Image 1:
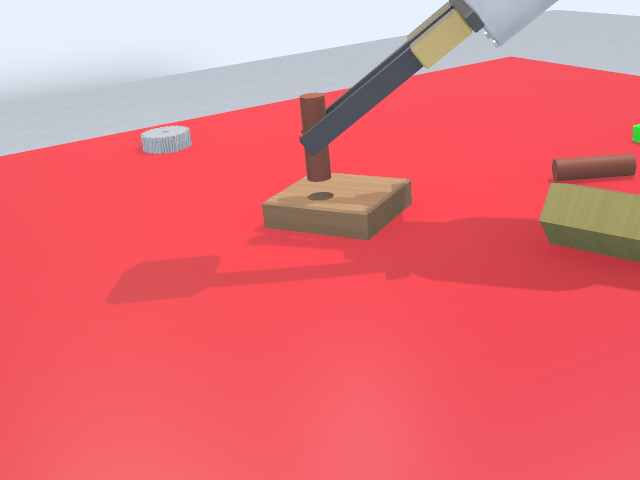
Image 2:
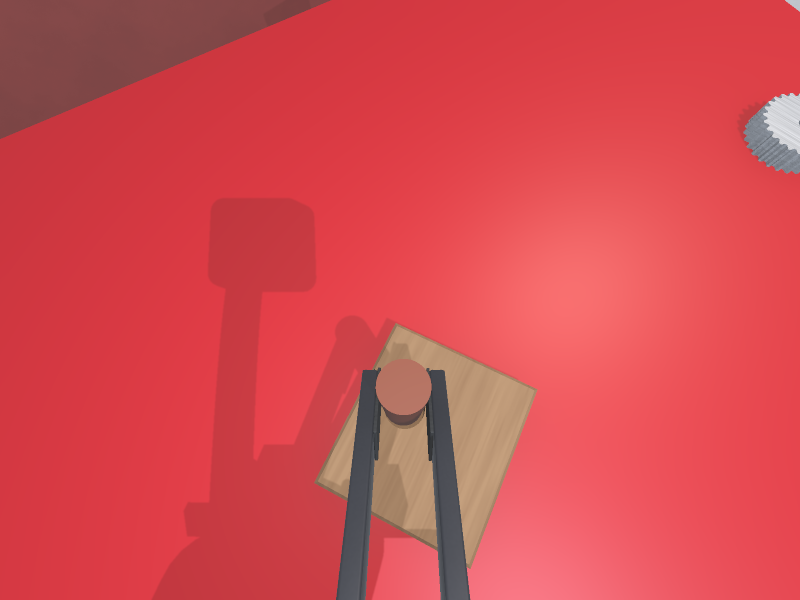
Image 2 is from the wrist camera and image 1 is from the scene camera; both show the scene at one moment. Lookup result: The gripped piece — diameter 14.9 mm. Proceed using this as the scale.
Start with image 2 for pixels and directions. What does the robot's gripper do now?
It's lined up and straight, so push it straight in.
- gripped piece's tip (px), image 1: [319, 178]
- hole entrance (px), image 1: [320, 196]
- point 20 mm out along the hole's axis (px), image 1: [317, 165]
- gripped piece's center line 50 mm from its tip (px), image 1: [312, 97]
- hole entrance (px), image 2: [404, 407]
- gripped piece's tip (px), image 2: [403, 405]
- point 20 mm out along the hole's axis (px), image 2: [404, 402]
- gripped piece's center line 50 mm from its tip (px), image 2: [403, 386]
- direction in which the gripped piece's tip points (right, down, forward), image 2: [0.01, 0.34, 0.94]
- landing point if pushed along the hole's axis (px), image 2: [403, 408]
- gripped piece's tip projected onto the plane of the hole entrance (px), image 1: [320, 196]
